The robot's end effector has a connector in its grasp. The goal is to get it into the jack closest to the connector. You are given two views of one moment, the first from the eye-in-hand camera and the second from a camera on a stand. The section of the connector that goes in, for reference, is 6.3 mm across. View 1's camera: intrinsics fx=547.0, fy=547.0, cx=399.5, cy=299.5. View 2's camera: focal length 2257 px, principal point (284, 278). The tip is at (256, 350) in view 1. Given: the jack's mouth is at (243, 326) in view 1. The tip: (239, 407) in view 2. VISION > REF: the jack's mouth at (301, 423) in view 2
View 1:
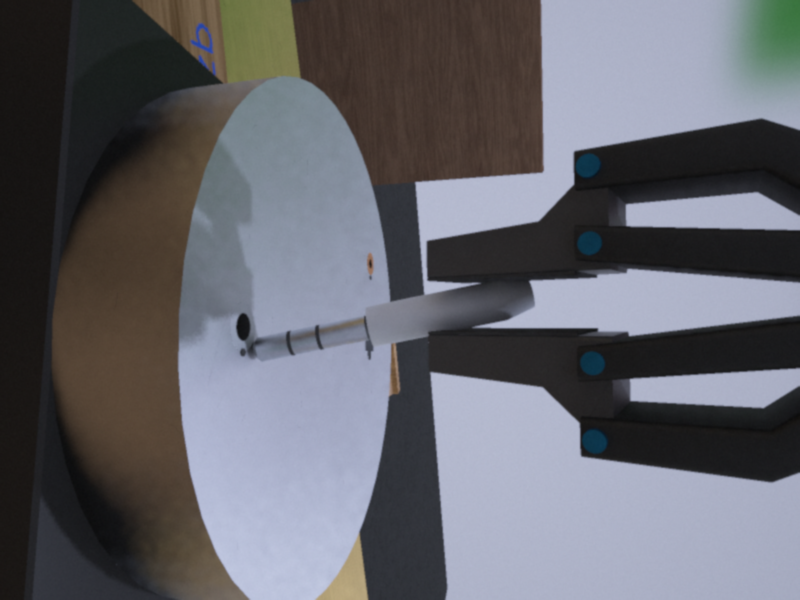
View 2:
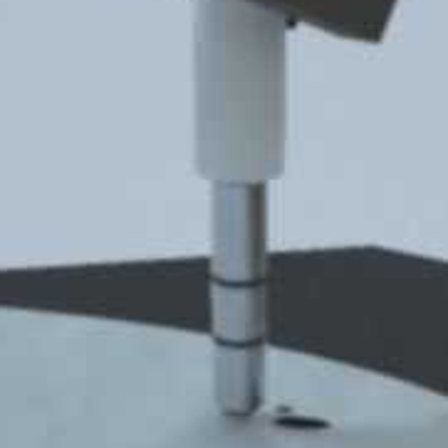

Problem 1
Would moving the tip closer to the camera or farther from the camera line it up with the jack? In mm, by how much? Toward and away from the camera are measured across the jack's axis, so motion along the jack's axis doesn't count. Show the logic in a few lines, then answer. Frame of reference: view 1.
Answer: View 1: tip at (256, 350), jack at (243, 326)
View 2: tip at (239, 407), jack at (301, 423)
Let g be the gap along the axis, d the offset away from view 1's camera, and s the offset downward in view 1
s ≈ 5.9 mm
In view 1 it looks 3.3 mm out along the axis: 0.87 g + 0.49 d - 0.01 s = 3.3
In view 2 it looks -7.5 mm across the axis (right is positive): -0.92 d - 0.39 s = -7.5
Solving: g = 0.7 mm, d = 5.7 mm
Answer: closer, 5.7 mm
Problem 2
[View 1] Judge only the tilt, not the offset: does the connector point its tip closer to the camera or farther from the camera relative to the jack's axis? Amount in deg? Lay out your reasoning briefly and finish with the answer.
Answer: If it were straight, the connector would be seen about 62° from end-on
It's seen about 70° from end-on
Its tail end leans 70 - 62 = 8° farther from the camera, so its tip points closer to the camera
Answer: closer, 8 degrees
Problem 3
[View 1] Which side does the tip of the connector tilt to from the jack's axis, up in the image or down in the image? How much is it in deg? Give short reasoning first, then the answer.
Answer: Tip at (256, 350)
50 mm back along its center line: (448, 310)
If it were straight, that would be at (450, 350)
The difference has a component of 39.7 px up in the image
At about 4.15 px/mm, that's 39.7 / 4.15 = 9.6 mm
Its tail end leans asin(9.6 / 50) = 11° that way, so its tip points down in the image
Answer: down, 11 degrees
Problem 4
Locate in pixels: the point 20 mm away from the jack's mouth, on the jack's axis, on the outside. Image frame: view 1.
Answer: (319, 326)
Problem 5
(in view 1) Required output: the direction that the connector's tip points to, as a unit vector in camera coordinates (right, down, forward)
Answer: [-0.98, 0.20, 0.08]
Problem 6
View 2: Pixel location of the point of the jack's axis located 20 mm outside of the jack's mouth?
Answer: (313, 254)
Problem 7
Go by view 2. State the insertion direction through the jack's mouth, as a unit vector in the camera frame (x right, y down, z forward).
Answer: [-0.07, 0.99, 0.16]
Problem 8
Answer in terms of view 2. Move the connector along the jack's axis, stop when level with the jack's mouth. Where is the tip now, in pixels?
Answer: (239, 412)
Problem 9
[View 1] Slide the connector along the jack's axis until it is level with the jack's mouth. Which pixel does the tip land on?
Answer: (254, 350)
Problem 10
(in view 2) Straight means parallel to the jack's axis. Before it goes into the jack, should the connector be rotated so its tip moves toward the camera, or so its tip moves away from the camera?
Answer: It should be rotated so its tip moves toward the camera.
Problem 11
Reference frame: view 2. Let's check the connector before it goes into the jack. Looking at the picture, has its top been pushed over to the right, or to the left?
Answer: Left
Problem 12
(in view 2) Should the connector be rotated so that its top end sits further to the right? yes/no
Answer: yes
